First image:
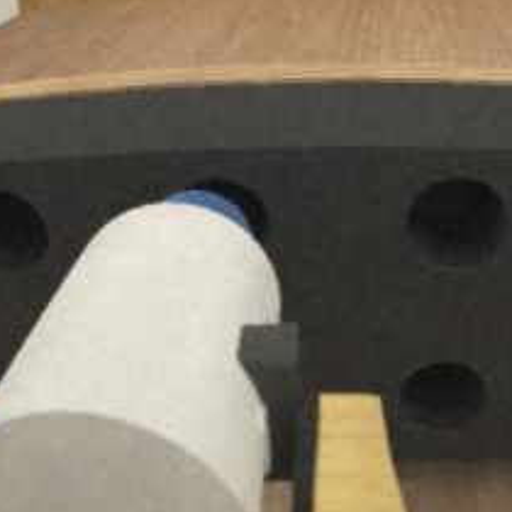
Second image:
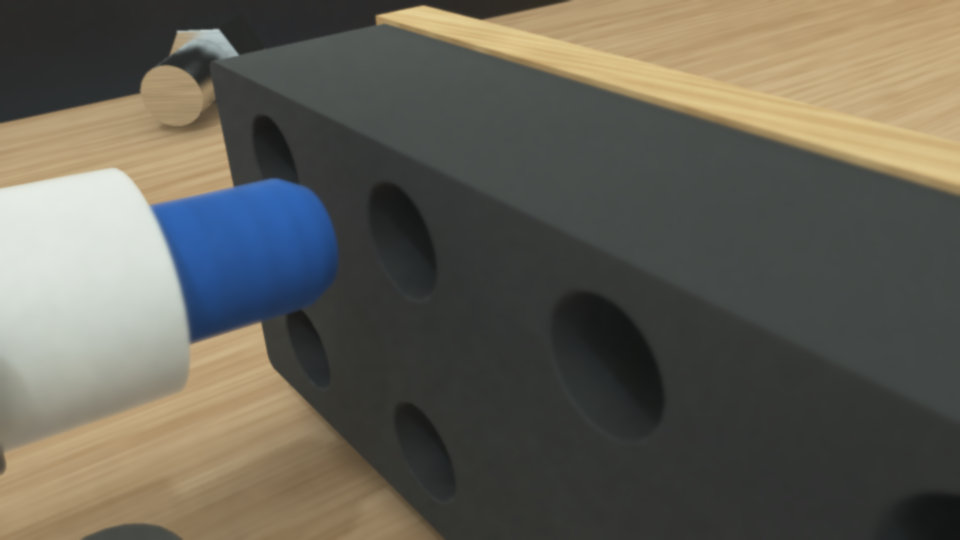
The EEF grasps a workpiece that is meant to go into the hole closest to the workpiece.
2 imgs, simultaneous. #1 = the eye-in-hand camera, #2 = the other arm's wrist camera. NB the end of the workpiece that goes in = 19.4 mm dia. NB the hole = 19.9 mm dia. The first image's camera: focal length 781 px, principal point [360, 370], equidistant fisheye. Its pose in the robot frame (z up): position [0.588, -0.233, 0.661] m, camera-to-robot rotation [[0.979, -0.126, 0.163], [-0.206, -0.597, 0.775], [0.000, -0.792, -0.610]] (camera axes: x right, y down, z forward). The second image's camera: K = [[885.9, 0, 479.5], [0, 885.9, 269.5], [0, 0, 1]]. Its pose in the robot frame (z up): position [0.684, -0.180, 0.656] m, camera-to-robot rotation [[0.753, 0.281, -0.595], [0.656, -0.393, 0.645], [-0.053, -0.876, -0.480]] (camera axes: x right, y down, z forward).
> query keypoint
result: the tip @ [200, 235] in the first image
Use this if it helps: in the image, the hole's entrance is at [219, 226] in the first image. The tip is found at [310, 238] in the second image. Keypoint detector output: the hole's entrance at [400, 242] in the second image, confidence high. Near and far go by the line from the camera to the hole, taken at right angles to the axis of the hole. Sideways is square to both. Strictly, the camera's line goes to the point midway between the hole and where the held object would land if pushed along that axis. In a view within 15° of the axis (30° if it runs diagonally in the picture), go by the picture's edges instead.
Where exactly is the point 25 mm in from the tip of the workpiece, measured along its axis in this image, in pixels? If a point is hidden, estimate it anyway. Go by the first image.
[176, 300]

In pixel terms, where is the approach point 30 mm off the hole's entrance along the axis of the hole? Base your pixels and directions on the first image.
[191, 310]

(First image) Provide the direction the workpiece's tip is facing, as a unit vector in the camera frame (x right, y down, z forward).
[-0.04, -0.53, 0.85]

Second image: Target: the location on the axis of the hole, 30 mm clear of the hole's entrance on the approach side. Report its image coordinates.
[223, 308]

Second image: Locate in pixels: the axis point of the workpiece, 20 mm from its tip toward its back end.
[180, 272]

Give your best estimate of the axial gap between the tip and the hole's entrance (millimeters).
14.9

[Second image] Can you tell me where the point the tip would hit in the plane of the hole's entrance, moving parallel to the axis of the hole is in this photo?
[395, 208]

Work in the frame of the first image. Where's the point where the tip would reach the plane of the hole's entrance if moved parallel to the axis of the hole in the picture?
[214, 199]

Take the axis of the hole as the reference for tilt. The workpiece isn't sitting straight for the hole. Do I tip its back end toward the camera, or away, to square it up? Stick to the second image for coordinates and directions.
Away

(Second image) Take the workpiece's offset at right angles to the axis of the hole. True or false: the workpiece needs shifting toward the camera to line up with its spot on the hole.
False

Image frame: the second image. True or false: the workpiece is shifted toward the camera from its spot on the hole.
True

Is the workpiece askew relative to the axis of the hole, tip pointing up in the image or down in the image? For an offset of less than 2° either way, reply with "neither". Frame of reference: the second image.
Down

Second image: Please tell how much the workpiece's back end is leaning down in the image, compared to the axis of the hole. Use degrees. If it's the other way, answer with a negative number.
-4

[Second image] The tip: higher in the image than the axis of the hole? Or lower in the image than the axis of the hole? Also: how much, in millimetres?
5.3 mm higher
